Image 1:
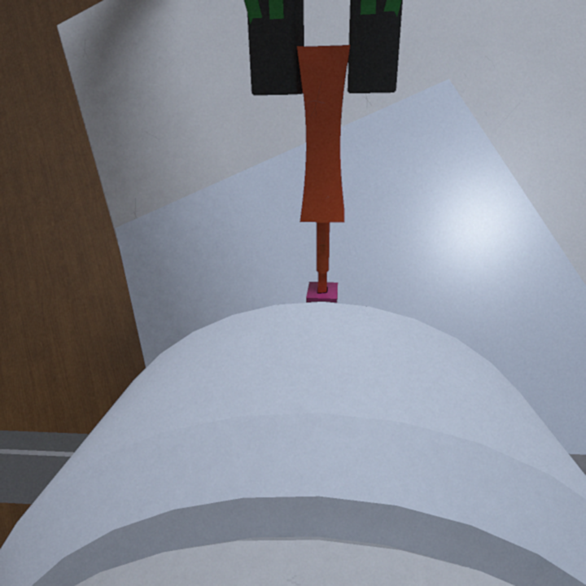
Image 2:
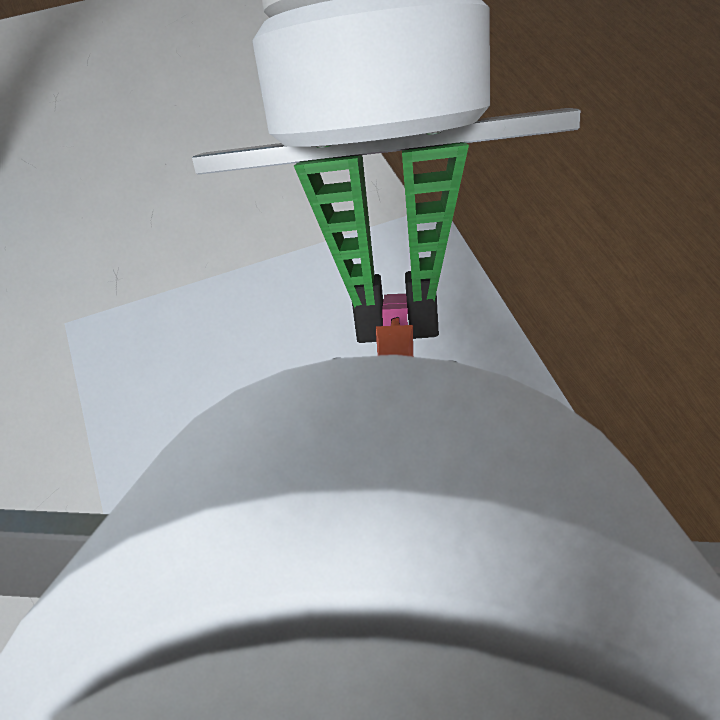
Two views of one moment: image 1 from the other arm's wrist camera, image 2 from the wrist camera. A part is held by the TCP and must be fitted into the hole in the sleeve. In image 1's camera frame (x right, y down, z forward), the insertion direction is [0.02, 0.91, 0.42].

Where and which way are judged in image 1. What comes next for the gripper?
It's lined up and straight, so guide it straight in.
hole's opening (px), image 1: (322, 289)
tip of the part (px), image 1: (322, 289)
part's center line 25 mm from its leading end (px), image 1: (323, 203)
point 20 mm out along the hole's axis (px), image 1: (323, 222)
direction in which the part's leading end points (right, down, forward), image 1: [0.02, 0.91, 0.42]
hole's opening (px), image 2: (395, 324)
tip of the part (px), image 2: (395, 324)
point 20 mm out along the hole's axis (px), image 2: (394, 342)
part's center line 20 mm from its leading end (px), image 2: (395, 342)
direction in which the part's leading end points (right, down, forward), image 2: [0.07, -0.35, 0.94]
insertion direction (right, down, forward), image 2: [0.07, -0.35, 0.94]
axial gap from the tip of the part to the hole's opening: 0.2 mm
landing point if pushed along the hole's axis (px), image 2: (395, 324)
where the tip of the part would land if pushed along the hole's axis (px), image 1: (322, 289)
